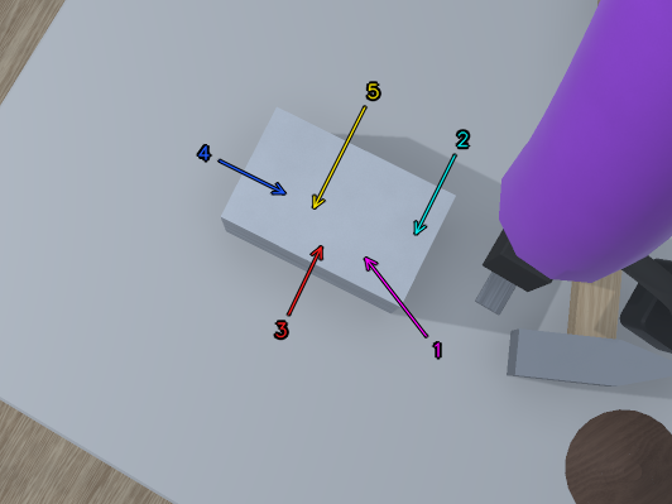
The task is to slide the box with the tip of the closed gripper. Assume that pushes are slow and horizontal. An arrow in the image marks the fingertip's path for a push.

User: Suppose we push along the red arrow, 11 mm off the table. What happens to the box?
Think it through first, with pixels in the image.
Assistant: The push goes from (288, 314) to (320, 247).
In the image, it goes mostly up.
The center of mass is at (335, 214). Projected to the push's height, it's at (334, 219).
The push's line passes through the center of mass.
Pushing up, through the center of mass, slides it with almost no turn.
Answer: It slides along with almost no turn.
